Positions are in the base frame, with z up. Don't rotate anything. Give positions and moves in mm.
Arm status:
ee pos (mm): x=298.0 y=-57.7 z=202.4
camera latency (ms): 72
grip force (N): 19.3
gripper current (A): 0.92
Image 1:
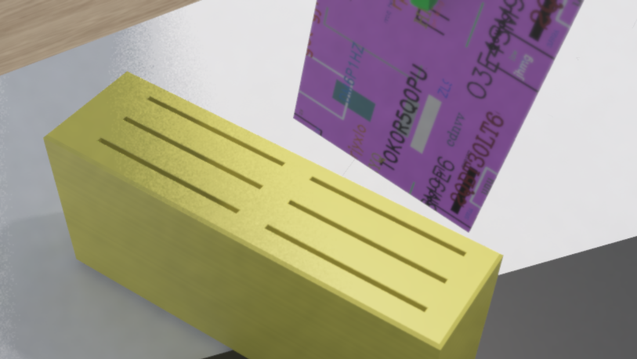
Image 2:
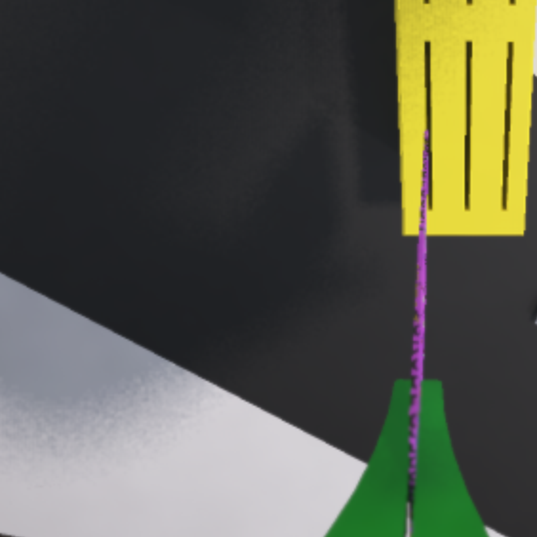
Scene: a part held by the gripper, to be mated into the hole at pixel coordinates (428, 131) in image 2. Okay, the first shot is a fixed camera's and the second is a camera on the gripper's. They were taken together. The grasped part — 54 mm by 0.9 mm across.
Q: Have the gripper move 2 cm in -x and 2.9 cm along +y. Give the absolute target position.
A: x=278.0 y=-28.7 z=202.4
